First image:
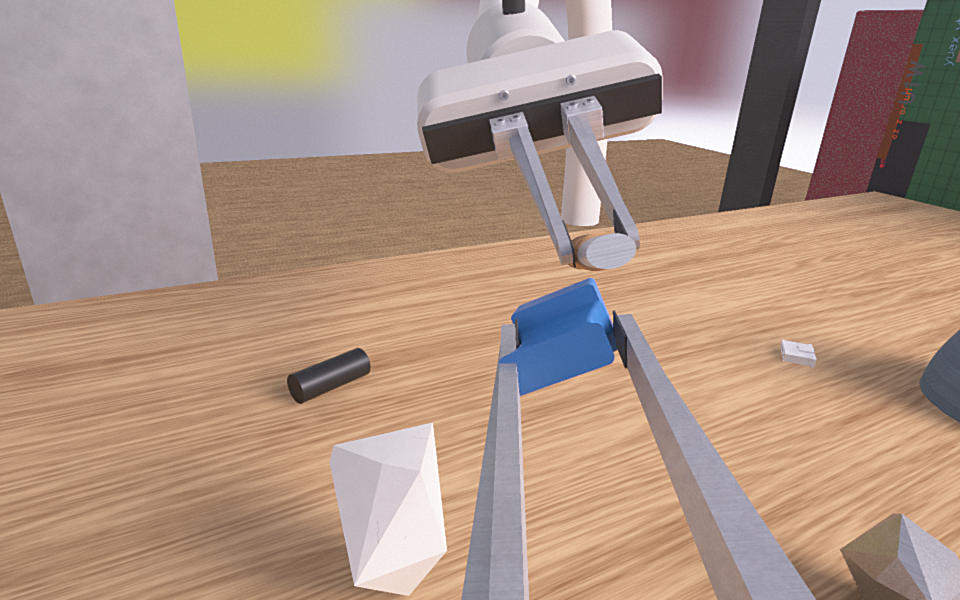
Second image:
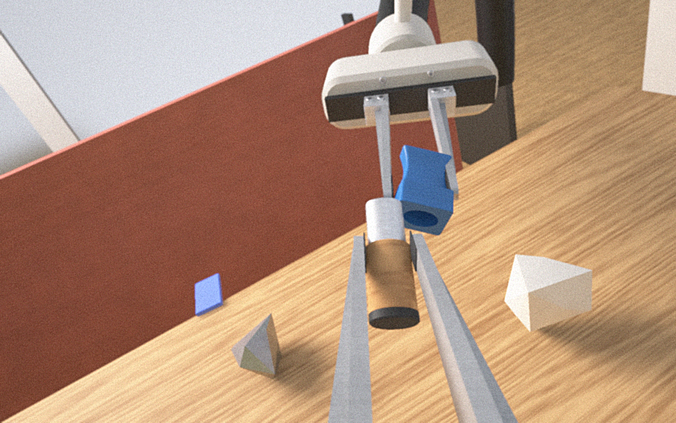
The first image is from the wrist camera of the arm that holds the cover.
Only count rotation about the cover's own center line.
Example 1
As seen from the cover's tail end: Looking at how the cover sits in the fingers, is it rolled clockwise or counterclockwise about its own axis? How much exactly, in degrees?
counterclockwise, 18°

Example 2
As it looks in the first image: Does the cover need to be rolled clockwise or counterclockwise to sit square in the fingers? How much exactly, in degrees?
clockwise, 18°

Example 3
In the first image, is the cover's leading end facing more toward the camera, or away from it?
away

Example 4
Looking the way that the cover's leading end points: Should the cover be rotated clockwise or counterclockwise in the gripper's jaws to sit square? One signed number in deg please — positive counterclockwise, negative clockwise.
-18
